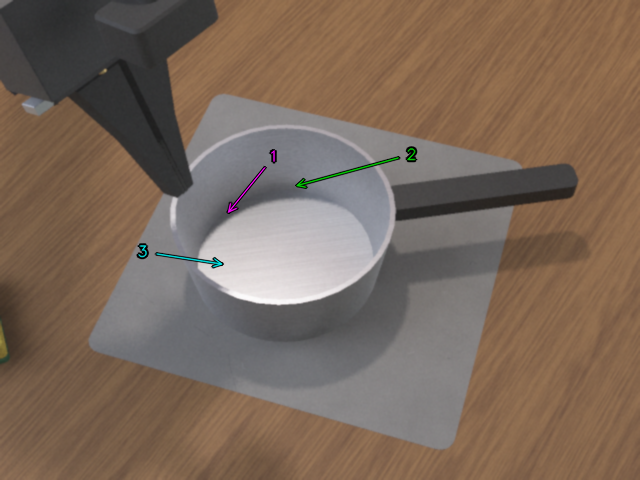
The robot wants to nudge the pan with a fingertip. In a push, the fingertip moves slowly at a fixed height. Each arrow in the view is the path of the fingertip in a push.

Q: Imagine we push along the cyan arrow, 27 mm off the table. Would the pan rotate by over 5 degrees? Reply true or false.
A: true
